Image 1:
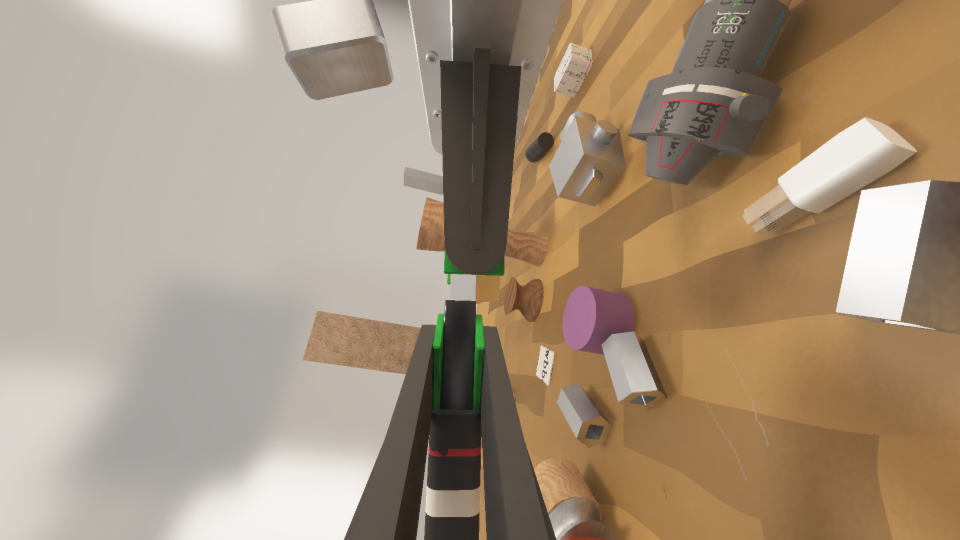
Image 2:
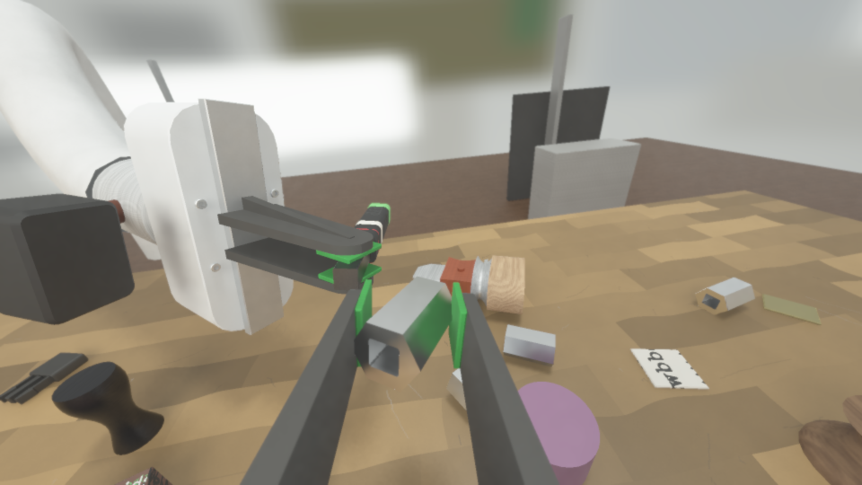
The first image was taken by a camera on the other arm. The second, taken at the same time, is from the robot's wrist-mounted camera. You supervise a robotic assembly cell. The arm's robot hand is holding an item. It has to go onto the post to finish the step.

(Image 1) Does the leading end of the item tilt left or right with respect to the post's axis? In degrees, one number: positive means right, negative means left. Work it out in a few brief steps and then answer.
Leading end at [474, 294]
10 mm back along its center line: [474, 271]
If it were straight, that would be at [474, 271]
The difference has a component of 0.1 px left
At about 2.36 px/mm, that's 0.1 / 2.36 = 0.0 mm
Its back end leans asin(0.0 / 10) = 0° that way
=> 0
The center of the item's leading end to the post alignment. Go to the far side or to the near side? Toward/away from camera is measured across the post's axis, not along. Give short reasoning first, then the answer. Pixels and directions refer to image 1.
Image 1: leading end at [474, 294], post at [460, 301]
Image 2: leading end at [429, 302], post at [345, 279]
Let g be the gap along the axis, d the offset away from image 1's camera, and s the offset to the right in image 1
s ≈ 4.8 mm
In image 1 it looks 3.2 mm out along the axis: 1.0 g - 0.07 d = 3.2
In image 2 it looks 32.2 mm across the axis (right is positive): 0.91 d + 0.42 s = 32.2
Solving: g = 5.5 mm, d = 33.2 mm
=> Near side
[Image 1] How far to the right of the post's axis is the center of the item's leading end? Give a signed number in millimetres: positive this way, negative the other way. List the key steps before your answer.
Leading end at [474, 294], post at [460, 301]
Gap along the axis ≈ 5.5 mm
Pushed straight on, it lands at [473, 307]
Its miss has a component of 13.1 px right
Scale that way ≈ 2.71 px/mm
Offset = 13.1 / 2.71 = 4.8 mm
=> 4.8
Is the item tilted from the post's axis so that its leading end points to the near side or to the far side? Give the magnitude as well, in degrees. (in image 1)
25° to the far side
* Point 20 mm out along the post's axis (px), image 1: [462, 240]
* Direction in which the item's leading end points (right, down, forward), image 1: [-0.04, 0.96, 0.27]
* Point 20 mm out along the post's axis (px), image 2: [330, 308]
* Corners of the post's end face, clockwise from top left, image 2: [332, 268], [357, 269], [358, 290], [334, 289]
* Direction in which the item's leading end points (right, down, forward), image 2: [0.39, -0.28, 0.88]
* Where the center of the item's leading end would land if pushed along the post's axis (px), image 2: [429, 295]
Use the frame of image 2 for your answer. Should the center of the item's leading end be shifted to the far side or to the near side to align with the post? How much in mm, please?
0.0 mm
